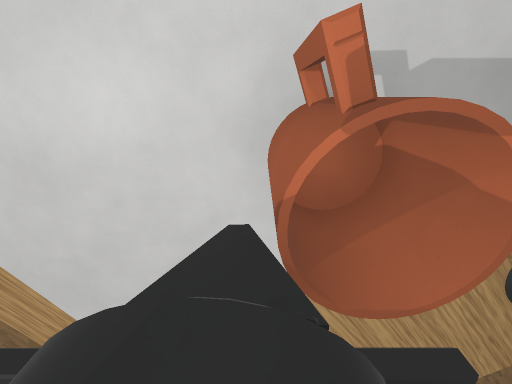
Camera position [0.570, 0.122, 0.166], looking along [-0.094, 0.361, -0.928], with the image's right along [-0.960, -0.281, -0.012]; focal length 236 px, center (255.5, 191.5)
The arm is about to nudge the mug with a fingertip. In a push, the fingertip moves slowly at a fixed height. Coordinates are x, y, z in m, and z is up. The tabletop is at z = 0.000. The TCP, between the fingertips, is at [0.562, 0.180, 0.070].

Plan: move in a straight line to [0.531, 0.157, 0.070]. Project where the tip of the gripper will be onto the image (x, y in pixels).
[318, 203]

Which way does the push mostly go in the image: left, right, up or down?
right

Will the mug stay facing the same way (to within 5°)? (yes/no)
yes

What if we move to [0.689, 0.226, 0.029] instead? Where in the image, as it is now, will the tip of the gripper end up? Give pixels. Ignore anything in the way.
[37, 206]

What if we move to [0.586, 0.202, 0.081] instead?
[173, 269]

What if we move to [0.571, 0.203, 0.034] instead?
[220, 227]

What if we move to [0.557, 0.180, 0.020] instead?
[251, 193]
